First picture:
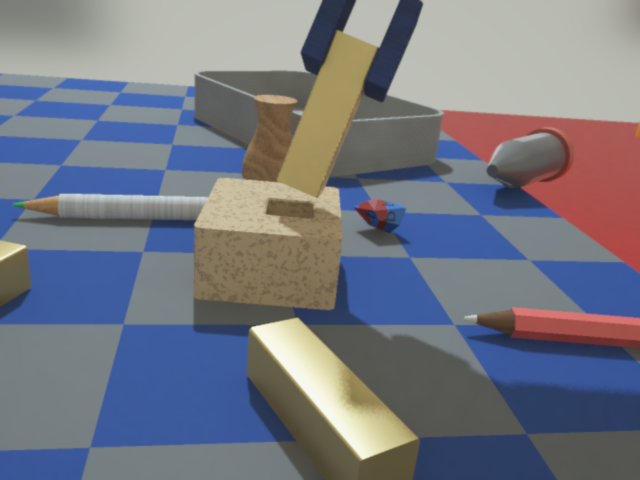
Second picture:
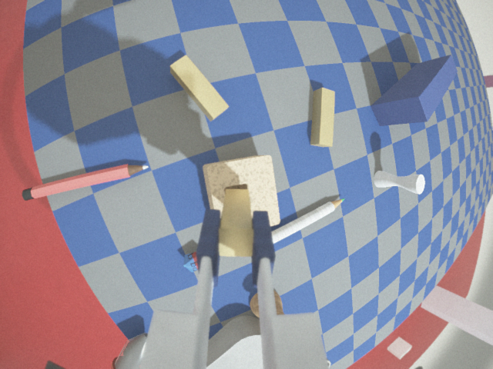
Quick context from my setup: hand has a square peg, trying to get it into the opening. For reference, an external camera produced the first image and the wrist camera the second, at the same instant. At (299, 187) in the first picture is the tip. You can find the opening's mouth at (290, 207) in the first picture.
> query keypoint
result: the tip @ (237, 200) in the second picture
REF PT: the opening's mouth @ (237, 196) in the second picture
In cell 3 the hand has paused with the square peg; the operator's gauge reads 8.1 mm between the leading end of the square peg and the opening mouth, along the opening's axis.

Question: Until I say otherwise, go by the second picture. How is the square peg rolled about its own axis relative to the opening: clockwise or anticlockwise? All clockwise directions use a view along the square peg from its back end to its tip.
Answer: Clockwise
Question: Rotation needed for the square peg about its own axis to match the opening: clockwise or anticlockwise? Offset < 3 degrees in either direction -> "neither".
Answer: Anticlockwise
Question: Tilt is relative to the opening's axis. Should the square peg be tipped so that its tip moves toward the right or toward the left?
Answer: Its tip should move toward the left.
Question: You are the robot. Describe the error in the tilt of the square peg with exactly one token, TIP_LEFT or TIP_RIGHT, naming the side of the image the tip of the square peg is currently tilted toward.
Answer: TIP_RIGHT
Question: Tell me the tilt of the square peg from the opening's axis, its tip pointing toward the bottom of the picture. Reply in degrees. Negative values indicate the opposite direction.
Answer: -11
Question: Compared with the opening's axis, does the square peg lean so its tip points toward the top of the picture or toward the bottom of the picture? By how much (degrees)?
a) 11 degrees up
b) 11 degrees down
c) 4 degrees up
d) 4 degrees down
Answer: a
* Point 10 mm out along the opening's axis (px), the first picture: (292, 181)
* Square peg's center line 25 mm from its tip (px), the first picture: (326, 121)
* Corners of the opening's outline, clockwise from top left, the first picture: (268, 198), (313, 202), (313, 218), (265, 214)
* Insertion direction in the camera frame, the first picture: [-0.09, 0.92, 0.39]
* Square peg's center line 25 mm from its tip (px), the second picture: (236, 216)
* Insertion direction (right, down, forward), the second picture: [-0.31, -0.10, 0.95]
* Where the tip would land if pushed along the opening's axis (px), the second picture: (234, 198)
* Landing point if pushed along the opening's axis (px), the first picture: (298, 208)
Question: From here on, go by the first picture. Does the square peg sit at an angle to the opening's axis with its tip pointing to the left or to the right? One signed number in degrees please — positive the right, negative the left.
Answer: -17
